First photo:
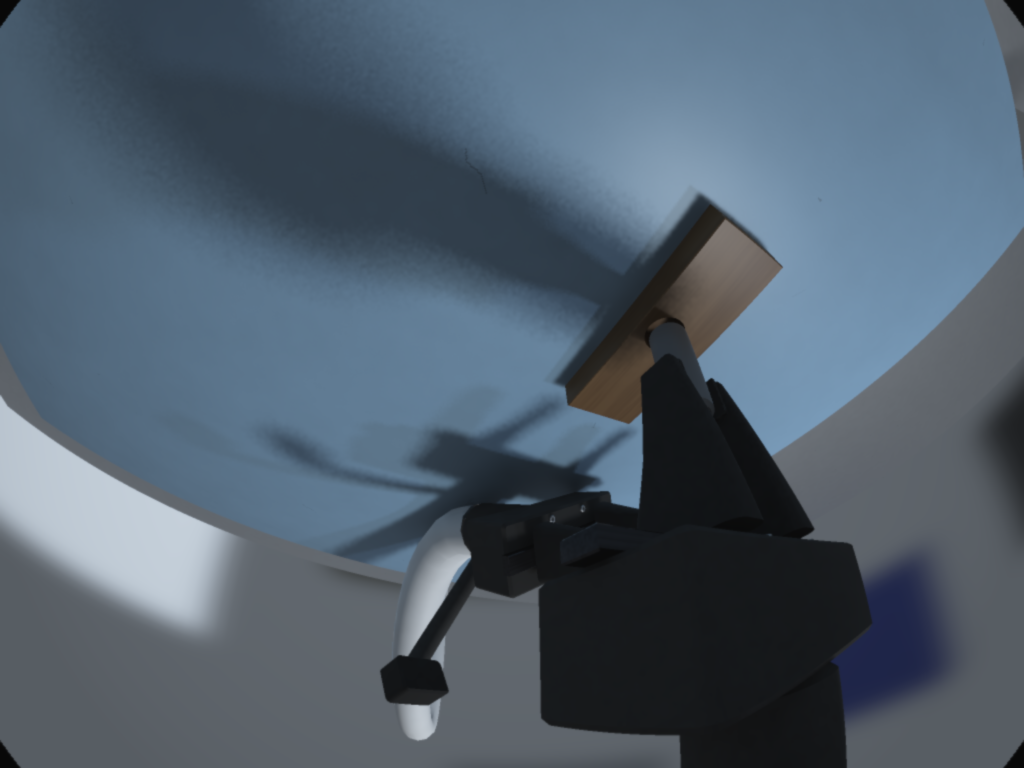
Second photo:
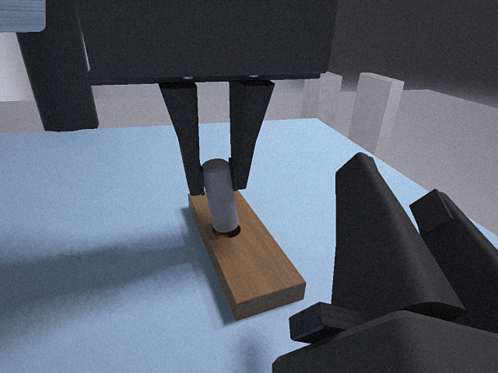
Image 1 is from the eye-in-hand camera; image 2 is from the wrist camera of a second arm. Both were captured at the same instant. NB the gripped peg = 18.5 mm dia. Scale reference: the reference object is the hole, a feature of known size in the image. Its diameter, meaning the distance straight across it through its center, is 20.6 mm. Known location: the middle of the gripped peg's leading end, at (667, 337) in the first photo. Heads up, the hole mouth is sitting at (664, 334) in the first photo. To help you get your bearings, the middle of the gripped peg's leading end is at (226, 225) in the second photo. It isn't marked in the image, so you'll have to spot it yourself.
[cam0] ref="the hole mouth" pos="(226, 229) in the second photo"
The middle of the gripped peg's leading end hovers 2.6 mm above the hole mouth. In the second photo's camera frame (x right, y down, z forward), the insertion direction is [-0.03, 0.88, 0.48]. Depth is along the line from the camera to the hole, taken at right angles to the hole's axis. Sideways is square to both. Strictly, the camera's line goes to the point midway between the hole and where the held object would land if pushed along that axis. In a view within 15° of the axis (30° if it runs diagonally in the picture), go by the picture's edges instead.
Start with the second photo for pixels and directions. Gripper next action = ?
Swing the gripped peg's rear end 8° right, pivoting on its tip. Shift the gripped peg 0.8 mm toward the camera. Then push it straight in.
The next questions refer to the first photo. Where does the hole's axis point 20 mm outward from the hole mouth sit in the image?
(677, 364)
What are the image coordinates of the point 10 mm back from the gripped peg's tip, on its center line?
(672, 350)
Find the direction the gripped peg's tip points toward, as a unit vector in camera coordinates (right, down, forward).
[0.11, -0.67, 0.73]
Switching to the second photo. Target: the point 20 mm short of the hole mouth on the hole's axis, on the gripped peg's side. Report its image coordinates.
(226, 206)
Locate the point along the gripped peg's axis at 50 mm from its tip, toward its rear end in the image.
(214, 164)
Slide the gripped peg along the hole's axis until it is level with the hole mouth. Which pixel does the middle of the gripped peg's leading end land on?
(226, 228)
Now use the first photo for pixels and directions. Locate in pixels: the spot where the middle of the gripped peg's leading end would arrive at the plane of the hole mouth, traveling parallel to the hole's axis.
(666, 333)
